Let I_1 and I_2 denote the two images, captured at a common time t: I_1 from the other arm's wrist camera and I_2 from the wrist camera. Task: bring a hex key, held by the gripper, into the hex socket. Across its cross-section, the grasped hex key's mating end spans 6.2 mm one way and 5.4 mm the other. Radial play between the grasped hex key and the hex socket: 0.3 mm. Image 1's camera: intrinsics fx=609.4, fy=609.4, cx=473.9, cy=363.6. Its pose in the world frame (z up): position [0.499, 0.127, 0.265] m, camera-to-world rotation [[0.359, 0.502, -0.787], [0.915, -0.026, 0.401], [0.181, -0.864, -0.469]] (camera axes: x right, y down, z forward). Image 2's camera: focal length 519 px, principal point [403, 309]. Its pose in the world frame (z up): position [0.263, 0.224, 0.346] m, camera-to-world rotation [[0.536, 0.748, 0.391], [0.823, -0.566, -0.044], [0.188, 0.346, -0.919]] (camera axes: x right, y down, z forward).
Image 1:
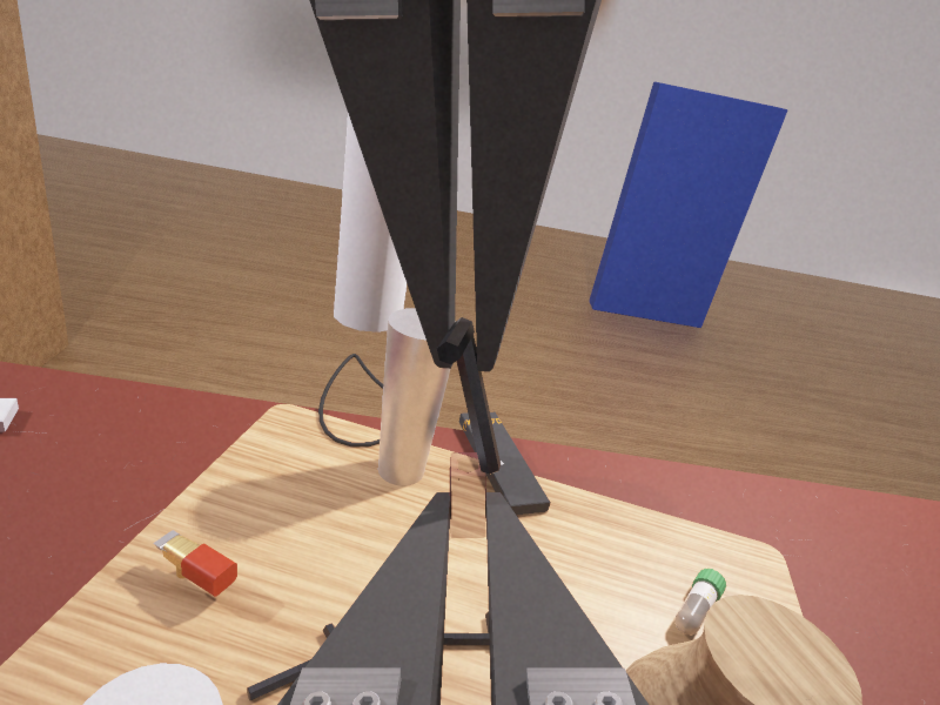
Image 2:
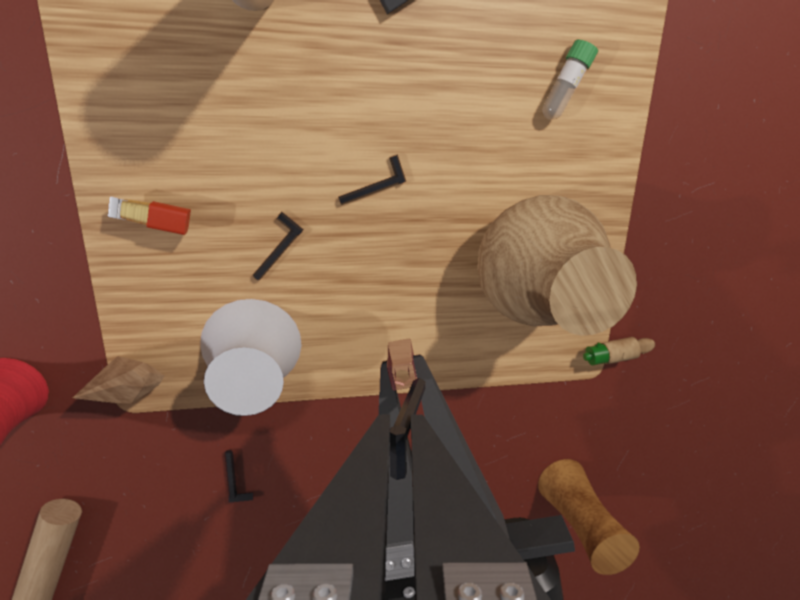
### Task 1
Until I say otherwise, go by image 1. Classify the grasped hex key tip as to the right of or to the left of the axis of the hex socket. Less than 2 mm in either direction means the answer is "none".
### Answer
right
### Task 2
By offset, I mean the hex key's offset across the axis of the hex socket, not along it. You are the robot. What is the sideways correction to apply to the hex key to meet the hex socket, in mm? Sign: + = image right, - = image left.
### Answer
-6.8 mm
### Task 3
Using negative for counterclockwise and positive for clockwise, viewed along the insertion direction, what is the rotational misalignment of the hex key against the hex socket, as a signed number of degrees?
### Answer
+10°
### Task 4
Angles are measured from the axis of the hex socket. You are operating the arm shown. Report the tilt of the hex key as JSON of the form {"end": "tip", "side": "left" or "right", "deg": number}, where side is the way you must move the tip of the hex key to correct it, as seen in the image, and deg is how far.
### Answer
{"end": "tip", "side": "left", "deg": 11}
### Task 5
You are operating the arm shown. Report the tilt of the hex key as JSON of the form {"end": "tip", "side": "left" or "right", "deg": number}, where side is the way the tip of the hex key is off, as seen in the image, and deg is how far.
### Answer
{"end": "tip", "side": "right", "deg": 11}
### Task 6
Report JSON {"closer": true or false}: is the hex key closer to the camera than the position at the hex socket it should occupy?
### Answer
{"closer": true}
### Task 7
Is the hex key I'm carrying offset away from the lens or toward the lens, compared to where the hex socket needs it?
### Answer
It's offset toward the lens.
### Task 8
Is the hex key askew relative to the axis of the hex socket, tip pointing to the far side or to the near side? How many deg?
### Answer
near side, 7°
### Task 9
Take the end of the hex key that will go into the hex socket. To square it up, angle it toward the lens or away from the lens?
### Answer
Away from the lens
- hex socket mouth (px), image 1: [468, 463]
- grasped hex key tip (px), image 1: [491, 469]
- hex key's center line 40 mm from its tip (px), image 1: [463, 341]
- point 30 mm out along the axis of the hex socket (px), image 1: [467, 376]
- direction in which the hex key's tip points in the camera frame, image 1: [0.19, 0.91, 0.36]
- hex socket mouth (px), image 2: [402, 377]
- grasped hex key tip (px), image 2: [419, 383]
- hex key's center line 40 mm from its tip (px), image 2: [399, 433]
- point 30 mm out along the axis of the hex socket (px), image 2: [402, 418]
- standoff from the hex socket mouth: 1.2 mm
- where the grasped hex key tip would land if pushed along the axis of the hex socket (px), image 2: [419, 382]
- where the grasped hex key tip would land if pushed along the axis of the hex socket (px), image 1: [491, 472]
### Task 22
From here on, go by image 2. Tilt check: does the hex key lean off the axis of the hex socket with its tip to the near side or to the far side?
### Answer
far side
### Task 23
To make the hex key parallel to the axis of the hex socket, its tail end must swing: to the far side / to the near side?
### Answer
far side
